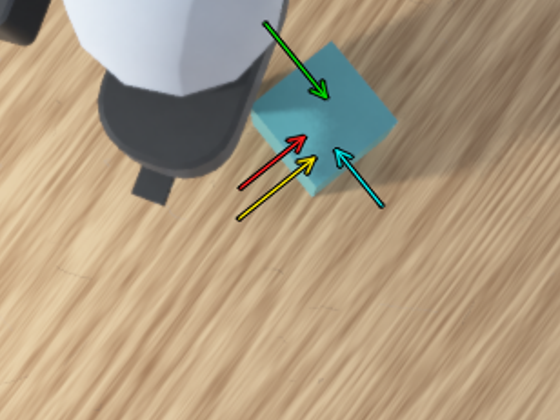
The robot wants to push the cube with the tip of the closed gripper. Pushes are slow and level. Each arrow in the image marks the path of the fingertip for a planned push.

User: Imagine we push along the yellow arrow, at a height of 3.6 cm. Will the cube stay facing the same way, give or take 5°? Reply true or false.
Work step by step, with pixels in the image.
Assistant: The push goes from (238, 218) to (313, 158).
In the image, it goes mostly right.
The center of mass is at (321, 122).
The push's line passes below the center of mass.
Pushing right, below the center of mass, turns it counterclockwise.
Answer: false
